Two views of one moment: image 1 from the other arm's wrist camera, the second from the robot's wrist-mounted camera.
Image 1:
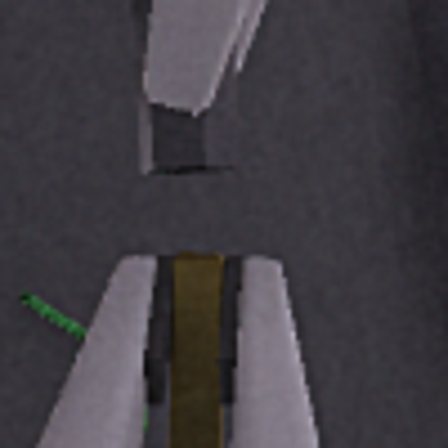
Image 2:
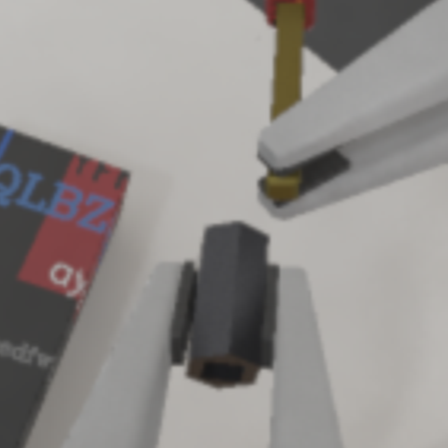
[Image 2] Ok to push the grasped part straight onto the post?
No. Swing the grasped part's rear end 4 deg to the near side, pivoting on its leading end. Roll it 10 deg counterclockwise, as seen from its rear end. Move the grasped part 8 mm right and 2 mm to the near side. Then push it straight on.

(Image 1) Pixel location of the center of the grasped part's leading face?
(191, 171)

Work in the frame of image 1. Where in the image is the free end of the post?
(199, 252)

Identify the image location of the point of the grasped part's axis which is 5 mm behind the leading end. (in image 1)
(189, 133)

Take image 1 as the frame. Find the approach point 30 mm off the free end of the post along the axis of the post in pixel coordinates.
(204, 13)

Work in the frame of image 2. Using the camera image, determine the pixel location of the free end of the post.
(282, 192)

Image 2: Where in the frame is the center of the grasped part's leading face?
(234, 239)

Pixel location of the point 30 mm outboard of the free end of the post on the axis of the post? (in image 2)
(276, 325)

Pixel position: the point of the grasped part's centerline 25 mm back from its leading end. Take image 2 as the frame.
(223, 364)

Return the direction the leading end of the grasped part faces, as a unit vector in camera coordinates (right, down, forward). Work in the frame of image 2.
[0.03, -0.78, 0.62]

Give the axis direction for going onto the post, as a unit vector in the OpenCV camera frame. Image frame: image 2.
[0.02, -0.73, 0.68]

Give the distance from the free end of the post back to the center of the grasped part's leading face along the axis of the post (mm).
10 mm

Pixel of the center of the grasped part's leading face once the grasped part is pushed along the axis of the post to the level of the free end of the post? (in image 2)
(238, 197)

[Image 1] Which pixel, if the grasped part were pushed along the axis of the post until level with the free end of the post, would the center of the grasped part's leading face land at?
(189, 251)

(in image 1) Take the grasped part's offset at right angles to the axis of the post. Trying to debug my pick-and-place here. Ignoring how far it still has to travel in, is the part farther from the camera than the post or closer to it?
Farther

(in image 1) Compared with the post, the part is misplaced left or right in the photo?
Left

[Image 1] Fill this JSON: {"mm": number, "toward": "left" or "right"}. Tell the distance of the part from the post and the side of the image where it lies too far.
{"mm": 1, "toward": "left"}

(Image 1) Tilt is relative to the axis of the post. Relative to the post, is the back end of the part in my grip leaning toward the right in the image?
No
